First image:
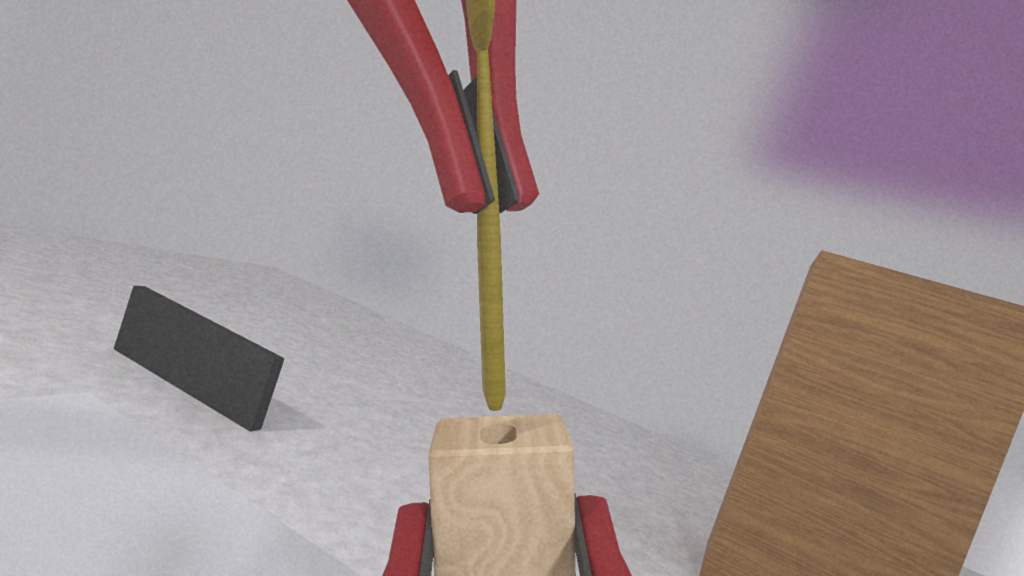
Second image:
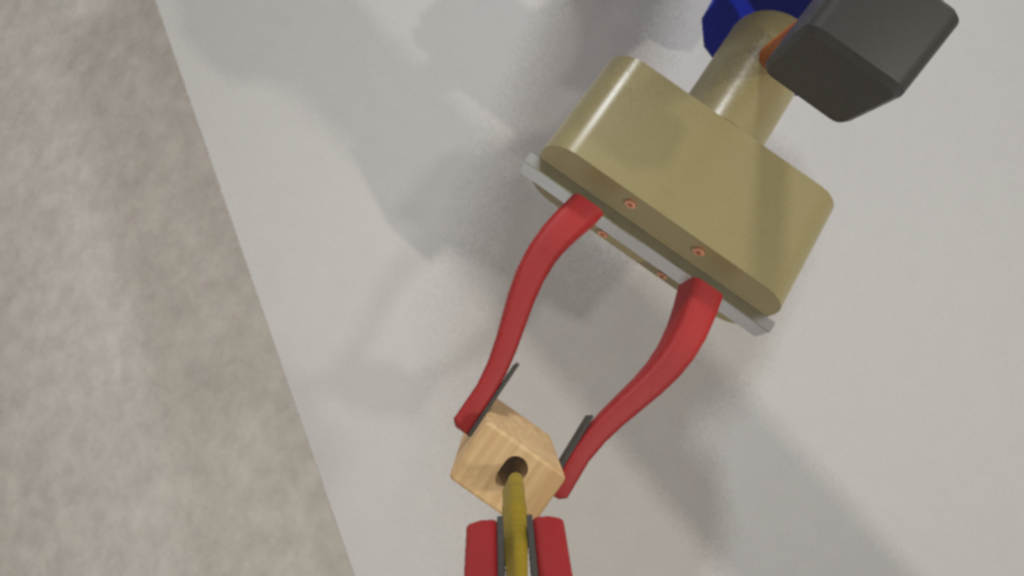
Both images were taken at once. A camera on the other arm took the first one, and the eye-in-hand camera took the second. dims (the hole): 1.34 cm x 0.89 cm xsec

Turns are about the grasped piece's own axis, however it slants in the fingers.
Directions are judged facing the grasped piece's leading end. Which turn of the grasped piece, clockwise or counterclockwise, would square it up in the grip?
clockwise
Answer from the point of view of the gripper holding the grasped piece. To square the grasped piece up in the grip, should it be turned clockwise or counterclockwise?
counterclockwise
